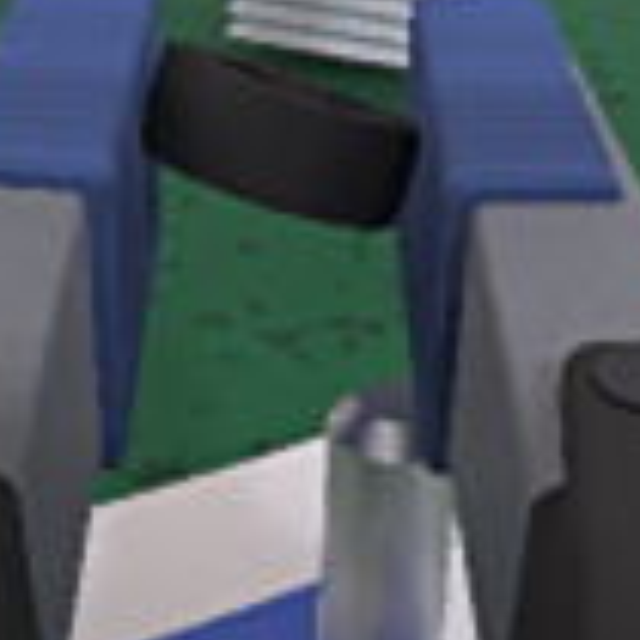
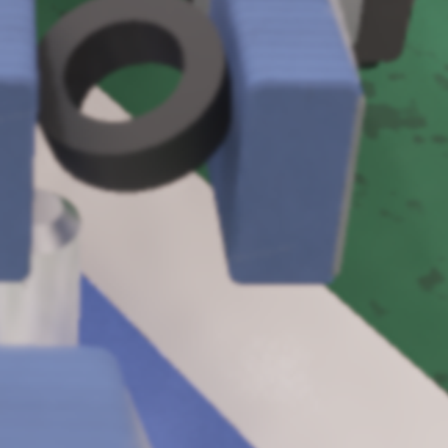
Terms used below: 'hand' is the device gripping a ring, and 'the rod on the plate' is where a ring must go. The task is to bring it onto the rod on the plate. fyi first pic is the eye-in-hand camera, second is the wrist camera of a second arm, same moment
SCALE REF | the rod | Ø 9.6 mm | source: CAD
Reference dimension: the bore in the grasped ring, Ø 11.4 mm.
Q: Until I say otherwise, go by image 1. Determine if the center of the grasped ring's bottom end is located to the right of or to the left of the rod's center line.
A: left
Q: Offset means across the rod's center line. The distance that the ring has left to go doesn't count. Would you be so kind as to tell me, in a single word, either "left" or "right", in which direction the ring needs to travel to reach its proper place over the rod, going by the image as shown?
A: right
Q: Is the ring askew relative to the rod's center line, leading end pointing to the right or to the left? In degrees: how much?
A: 15 degrees left
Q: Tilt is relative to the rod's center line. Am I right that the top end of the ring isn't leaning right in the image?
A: No
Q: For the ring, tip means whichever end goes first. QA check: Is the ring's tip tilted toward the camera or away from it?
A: The tip is tilted 15° toward the camera.
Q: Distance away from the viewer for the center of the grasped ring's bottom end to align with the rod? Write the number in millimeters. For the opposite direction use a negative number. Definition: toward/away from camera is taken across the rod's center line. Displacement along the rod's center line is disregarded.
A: -3
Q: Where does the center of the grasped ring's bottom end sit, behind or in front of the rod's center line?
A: behind
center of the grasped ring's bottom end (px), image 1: (264, 182)
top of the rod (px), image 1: (398, 401)
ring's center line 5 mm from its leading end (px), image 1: (287, 113)
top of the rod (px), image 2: (34, 206)
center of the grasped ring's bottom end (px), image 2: (139, 112)
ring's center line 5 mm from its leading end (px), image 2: (128, 81)
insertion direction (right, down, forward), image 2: [-0.02, 0.78, 0.62]
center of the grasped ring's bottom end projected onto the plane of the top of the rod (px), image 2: (132, 227)
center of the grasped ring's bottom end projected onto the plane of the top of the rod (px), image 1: (257, 374)
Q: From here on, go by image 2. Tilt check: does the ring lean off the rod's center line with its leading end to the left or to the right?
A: right
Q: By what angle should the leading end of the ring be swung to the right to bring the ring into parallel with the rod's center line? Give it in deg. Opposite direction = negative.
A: -15
